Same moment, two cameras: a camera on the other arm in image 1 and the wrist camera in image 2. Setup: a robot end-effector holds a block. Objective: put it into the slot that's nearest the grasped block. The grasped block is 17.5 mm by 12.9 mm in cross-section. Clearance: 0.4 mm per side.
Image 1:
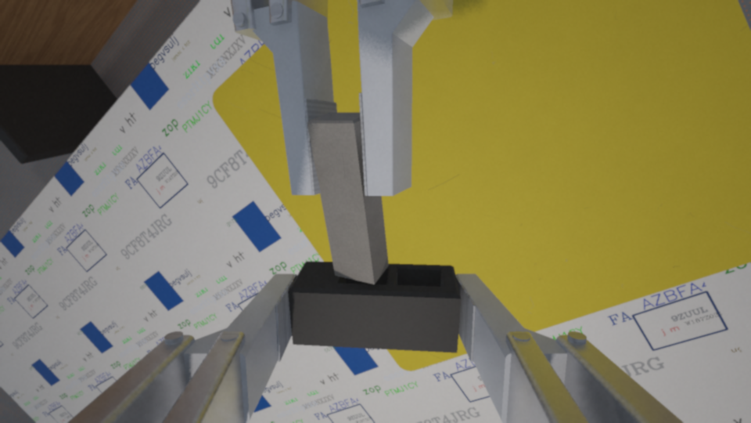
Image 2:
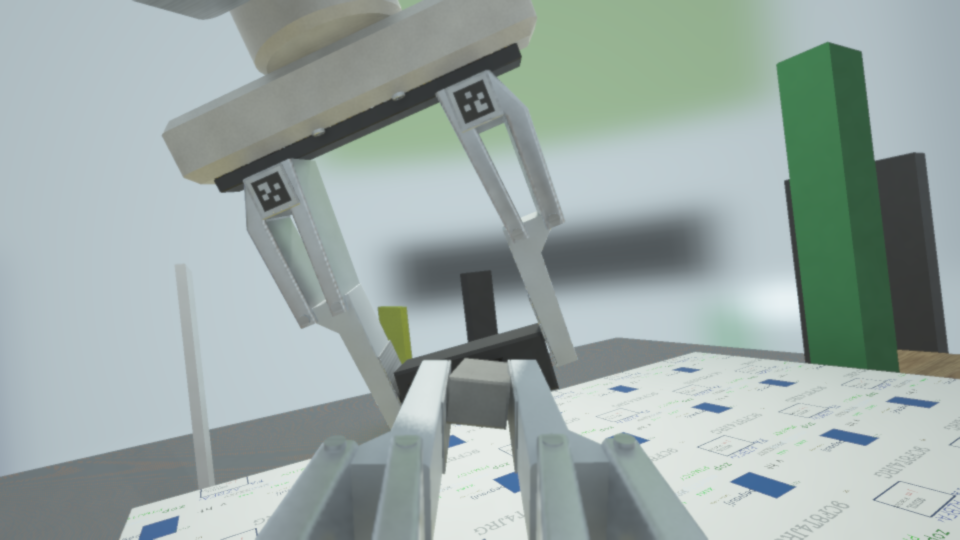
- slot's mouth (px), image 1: [365, 274]
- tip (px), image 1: [362, 271]
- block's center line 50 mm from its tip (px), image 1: [344, 150]
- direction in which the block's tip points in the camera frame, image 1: [0.10, 0.89, 0.44]
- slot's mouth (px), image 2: [485, 381]
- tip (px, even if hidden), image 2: [484, 376]
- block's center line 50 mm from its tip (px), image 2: [479, 396]
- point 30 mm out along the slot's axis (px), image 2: [478, 404]
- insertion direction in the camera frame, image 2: [0.08, -0.04, 1.00]
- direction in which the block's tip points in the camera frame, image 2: [0.04, 0.10, 0.99]
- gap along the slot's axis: 2.4 mm
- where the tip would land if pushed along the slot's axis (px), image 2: [485, 374]
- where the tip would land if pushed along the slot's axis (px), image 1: [362, 277]
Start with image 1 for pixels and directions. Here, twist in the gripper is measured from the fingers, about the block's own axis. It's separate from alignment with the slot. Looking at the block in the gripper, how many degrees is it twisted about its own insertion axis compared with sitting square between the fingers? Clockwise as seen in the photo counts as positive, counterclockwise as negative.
6°
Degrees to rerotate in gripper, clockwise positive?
-6°
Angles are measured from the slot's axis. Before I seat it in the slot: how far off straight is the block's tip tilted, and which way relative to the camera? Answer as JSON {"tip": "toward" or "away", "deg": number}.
{"tip": "away", "deg": 6}
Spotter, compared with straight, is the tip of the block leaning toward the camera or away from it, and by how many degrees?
Away from the camera, 6°
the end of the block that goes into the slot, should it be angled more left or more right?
left
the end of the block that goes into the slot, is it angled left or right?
right
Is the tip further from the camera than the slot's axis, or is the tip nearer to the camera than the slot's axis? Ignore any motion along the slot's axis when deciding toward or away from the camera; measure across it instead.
nearer
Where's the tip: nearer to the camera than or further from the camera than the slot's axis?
nearer
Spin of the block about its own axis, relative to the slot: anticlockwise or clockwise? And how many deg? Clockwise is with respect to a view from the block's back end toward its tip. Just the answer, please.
clockwise, 22 degrees
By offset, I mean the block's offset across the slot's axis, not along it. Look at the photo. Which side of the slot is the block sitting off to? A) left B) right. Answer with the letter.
A
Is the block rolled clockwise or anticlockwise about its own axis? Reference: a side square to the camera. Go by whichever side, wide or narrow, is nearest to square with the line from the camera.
clockwise
